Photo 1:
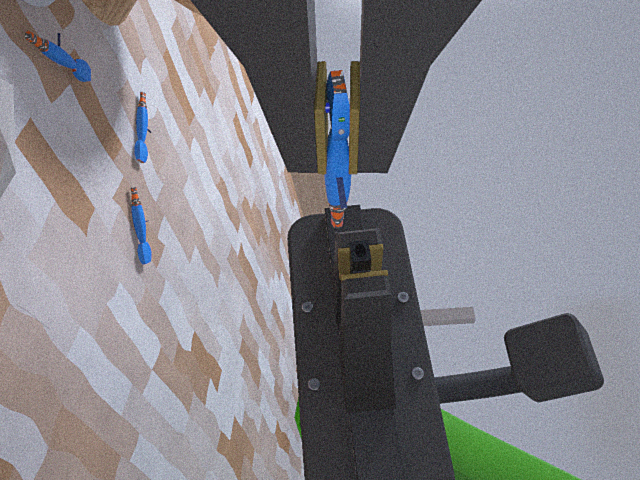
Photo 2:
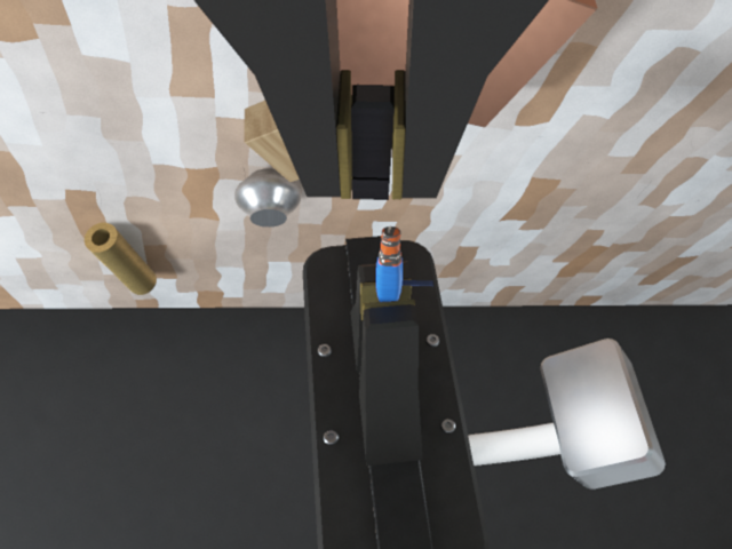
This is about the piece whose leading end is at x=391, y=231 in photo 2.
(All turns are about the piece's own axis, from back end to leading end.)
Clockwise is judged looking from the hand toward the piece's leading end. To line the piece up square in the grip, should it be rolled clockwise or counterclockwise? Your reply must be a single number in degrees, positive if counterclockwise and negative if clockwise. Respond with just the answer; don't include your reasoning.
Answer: -8
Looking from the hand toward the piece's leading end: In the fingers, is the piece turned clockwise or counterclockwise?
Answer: Counterclockwise
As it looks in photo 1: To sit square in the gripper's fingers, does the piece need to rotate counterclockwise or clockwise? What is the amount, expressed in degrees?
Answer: Clockwise, 8°
